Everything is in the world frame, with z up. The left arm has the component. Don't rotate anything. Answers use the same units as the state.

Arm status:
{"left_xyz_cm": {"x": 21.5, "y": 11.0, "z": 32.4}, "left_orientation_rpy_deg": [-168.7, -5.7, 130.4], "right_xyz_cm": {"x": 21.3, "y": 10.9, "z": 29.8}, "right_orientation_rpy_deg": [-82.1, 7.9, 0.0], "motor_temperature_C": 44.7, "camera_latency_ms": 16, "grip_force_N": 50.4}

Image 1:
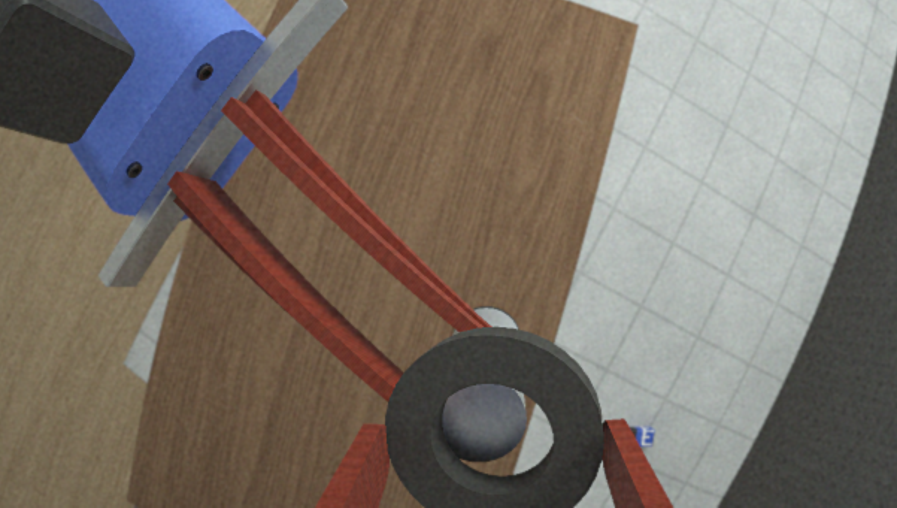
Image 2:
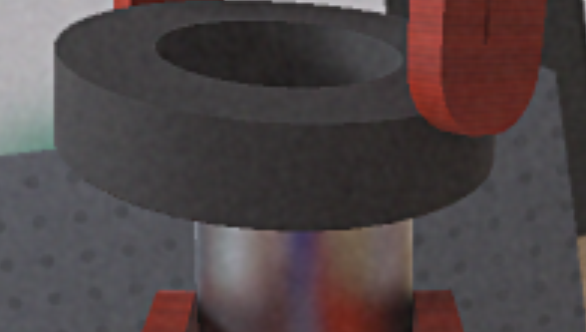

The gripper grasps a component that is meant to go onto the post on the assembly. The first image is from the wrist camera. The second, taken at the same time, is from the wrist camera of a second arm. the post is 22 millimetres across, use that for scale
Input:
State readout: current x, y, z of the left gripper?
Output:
{"x": 21.5, "y": 11.0, "z": 32.4}
